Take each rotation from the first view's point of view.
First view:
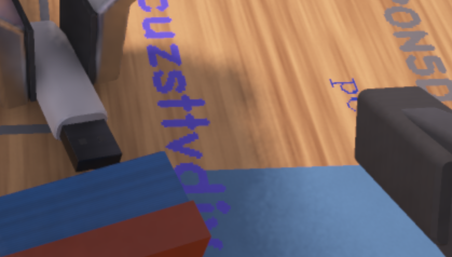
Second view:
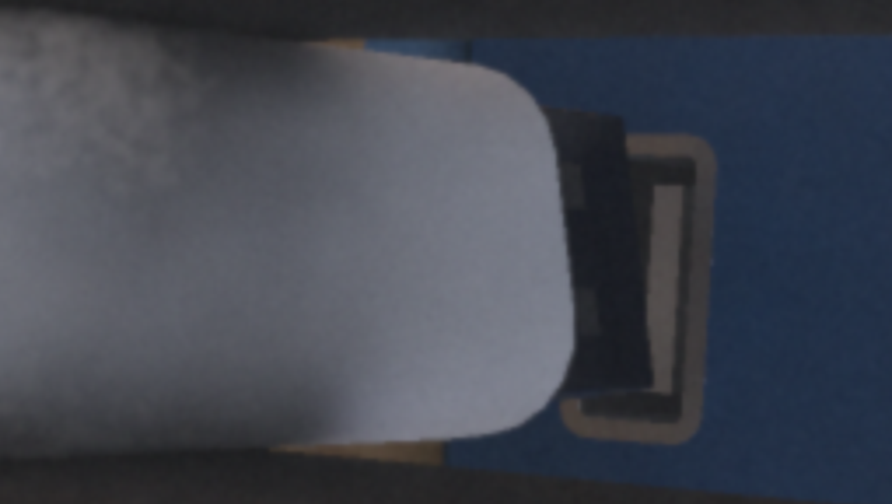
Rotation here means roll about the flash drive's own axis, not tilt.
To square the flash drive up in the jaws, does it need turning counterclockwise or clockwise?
counterclockwise
